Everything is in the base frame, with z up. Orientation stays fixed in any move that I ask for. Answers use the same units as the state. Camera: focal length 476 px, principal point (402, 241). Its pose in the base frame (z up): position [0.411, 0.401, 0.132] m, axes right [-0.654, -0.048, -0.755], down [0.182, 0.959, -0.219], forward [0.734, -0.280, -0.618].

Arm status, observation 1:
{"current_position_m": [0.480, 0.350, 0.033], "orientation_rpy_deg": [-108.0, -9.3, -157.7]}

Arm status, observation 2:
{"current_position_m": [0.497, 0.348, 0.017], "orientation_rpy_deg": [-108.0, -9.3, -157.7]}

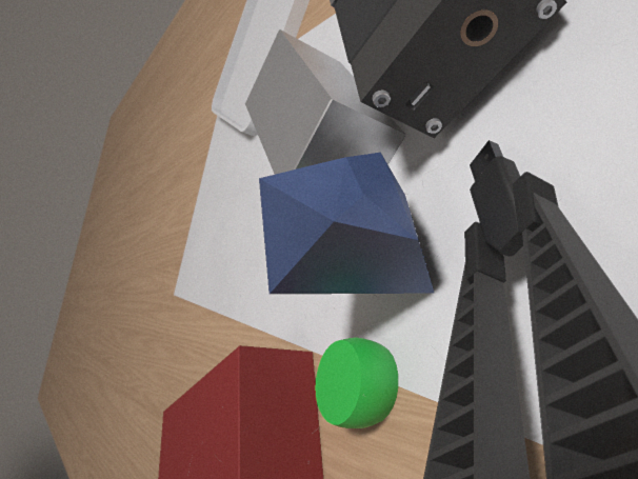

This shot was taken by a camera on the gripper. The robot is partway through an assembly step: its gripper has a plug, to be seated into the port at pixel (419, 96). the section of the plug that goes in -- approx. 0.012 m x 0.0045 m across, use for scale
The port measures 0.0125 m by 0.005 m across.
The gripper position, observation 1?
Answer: [0.480, 0.350, 0.033]
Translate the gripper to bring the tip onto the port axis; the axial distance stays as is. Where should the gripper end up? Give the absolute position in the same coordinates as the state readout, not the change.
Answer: [0.503, 0.351, 0.032]
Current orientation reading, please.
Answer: [-108.0, -9.3, -157.7]
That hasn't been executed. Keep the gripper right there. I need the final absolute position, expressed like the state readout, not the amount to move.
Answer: [0.497, 0.348, 0.017]
